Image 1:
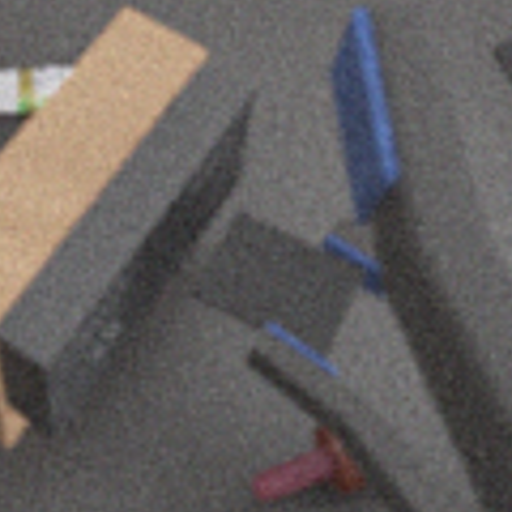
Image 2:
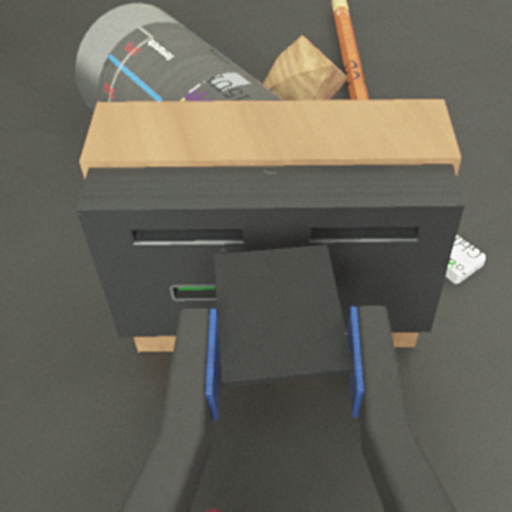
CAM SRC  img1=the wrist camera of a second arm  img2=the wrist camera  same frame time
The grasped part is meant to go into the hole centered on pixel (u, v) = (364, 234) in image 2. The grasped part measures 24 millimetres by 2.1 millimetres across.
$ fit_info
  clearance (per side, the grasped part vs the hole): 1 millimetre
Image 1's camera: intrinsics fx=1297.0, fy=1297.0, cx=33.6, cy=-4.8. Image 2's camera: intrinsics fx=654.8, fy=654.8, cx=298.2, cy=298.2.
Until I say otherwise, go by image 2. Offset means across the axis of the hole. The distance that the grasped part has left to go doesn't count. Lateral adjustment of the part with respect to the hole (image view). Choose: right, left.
Right
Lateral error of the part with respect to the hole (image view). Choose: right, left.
Left
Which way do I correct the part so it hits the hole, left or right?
right
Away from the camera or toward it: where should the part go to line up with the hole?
Away from it
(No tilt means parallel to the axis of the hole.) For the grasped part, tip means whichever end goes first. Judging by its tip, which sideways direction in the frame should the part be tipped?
Right
